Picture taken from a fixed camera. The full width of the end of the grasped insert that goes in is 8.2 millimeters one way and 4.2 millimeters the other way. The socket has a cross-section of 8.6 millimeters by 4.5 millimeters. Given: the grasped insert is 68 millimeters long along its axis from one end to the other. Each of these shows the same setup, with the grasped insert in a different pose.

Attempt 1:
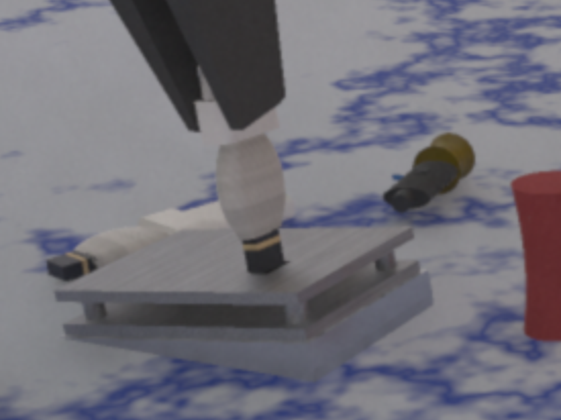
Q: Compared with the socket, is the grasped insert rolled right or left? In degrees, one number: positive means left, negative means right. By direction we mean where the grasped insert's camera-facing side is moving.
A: 0

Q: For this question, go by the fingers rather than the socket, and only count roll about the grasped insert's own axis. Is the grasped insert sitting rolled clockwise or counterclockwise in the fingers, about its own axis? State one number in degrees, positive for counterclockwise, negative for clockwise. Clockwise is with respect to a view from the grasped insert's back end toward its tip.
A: 0

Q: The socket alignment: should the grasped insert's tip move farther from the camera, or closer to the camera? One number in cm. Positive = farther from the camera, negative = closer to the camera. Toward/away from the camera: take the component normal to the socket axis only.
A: 0.13
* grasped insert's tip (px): (266, 268)
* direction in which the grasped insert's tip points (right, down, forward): [0.13, 0.96, 0.24]

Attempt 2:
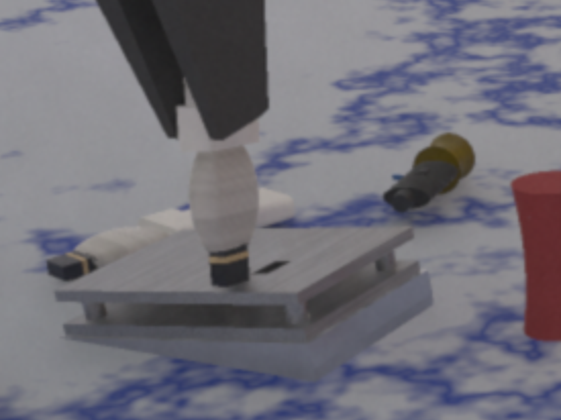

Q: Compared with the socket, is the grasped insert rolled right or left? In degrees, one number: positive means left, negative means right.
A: 0

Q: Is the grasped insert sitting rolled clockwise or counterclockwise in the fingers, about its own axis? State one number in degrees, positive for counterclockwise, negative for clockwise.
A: 0

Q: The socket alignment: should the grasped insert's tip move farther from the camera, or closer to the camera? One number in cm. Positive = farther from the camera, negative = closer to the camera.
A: 0.94
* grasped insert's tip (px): (230, 283)
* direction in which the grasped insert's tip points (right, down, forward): [0.03, 0.98, 0.20]
